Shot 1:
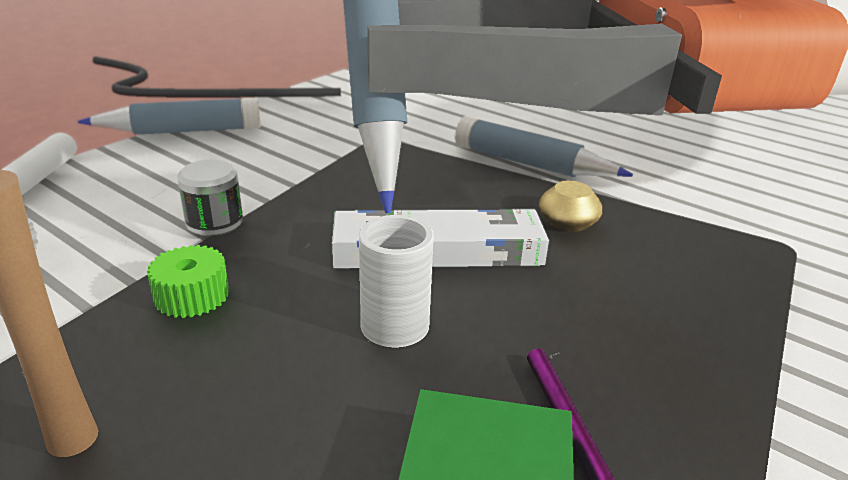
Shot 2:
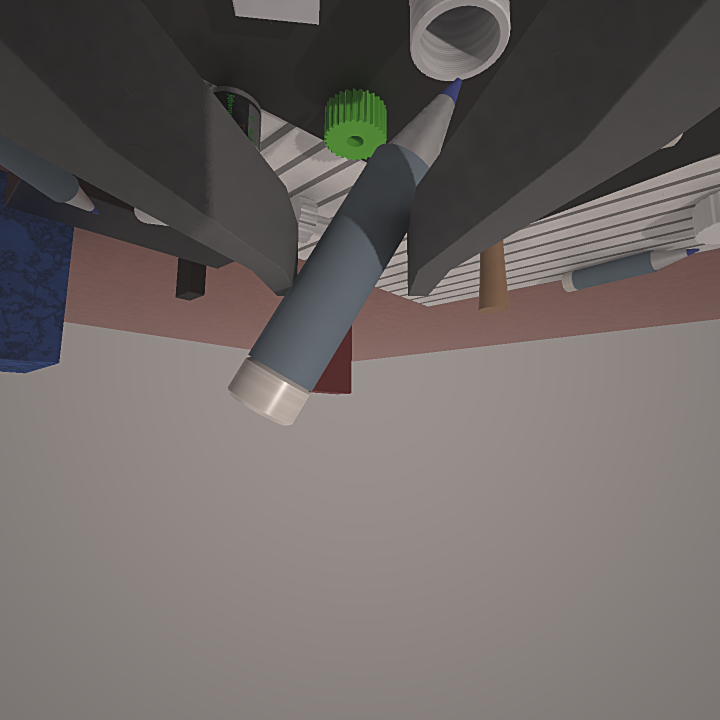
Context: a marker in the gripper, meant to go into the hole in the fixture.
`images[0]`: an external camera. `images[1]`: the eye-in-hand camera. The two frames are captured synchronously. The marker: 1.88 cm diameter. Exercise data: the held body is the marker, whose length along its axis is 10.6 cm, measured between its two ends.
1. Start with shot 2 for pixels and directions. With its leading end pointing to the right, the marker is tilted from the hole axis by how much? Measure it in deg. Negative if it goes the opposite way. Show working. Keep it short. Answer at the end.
Leading end at (458, 80)
50 mm back along its center line: (368, 228)
If it were straight, that would be at (463, 251)
The difference has a component of 92.5 px to the left
At about 3.78 px/mm, that's 92.5 / 3.78 = 24.5 mm
Its back end leans asin(24.5 / 50) = 29° that way, so its leading end points to the right
Answer: 29

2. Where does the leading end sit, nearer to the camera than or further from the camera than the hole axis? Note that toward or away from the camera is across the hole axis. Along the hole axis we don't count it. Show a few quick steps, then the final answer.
Shot 2: leading end at (458, 80), hole at (459, 43)
Shot 1: leading end at (388, 213), hole at (396, 233)
Let g be the gap along the axis, d the offset away from shot 2's camera, and s the offset to the right in shot 2
s ≈ -0.3 mm
In shot 2 it looks 8.4 mm out along the axis: 0.72 g + 0.69 d = 8.4
In shot 1 it looks 6.9 mm out along the axis: 0.85 g - 0.2 d - 0.48 s = 6.9
Solving: g = 8.7 mm, d = 3.1 mm
Answer: further
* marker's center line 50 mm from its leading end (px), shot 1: (376, 68)
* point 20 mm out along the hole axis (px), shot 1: (396, 183)
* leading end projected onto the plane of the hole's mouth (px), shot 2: (458, 53)
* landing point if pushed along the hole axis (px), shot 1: (387, 234)

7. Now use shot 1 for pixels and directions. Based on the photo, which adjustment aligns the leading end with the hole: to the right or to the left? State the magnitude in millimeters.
right, 3.0 mm

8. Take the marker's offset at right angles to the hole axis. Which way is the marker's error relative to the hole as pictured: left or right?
Left

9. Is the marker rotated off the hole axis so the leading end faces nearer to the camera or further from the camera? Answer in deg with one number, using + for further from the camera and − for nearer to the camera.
-30

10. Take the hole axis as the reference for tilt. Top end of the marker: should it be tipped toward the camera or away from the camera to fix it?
toward
